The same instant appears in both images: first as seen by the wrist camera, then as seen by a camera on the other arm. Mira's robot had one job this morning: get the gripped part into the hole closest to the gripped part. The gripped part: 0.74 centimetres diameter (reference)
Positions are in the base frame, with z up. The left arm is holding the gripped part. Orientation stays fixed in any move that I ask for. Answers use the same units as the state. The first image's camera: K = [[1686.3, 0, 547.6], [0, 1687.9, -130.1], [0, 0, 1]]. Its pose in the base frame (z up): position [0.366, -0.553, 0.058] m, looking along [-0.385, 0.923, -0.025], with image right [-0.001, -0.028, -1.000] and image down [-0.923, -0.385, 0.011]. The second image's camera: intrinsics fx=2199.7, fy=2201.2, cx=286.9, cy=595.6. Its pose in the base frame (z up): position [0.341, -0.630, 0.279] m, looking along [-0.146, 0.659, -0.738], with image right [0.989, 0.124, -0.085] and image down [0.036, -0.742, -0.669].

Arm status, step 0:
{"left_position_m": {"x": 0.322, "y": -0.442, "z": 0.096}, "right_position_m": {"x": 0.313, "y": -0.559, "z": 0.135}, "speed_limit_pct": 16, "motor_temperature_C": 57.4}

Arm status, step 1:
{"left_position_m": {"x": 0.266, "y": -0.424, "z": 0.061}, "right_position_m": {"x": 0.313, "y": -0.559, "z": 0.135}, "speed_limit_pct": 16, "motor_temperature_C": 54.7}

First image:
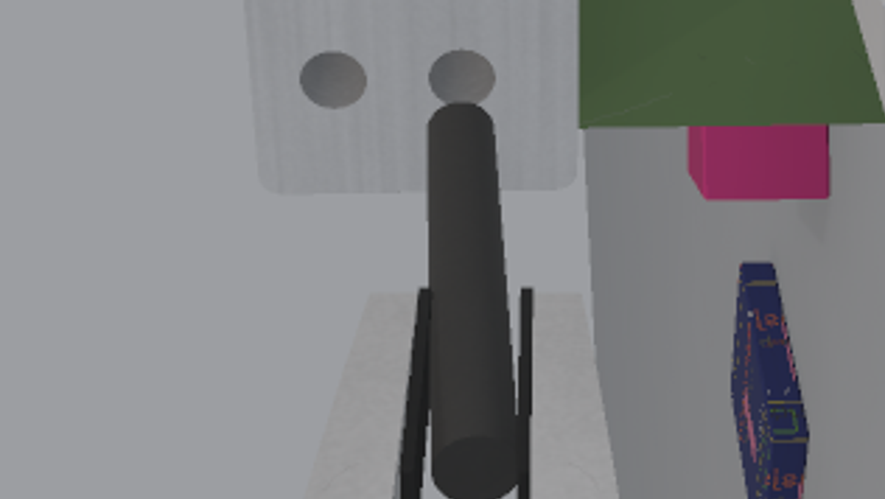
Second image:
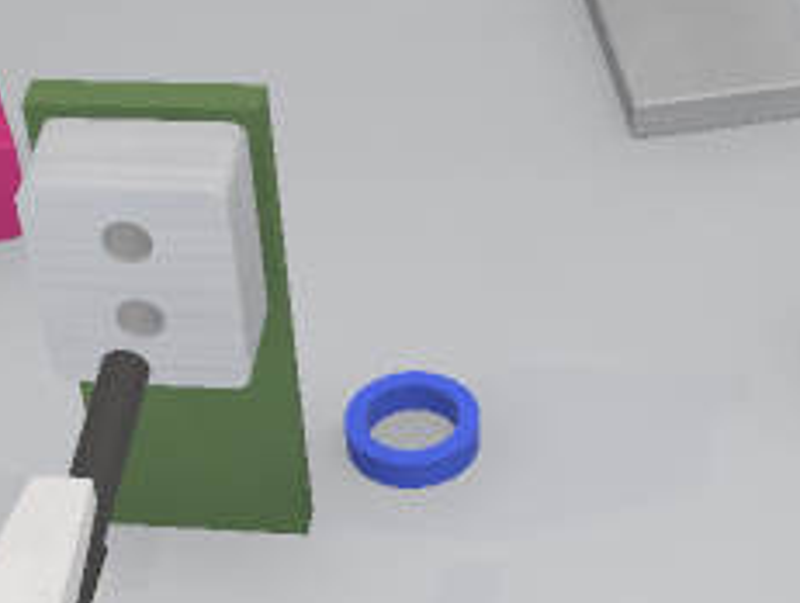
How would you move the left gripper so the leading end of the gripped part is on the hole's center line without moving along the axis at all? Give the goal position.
{"x": 0.266, "y": -0.424, "z": 0.061}

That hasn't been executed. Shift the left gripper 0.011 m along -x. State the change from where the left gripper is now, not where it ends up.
{"x": -0.011, "y": 0.000, "z": 0.000}
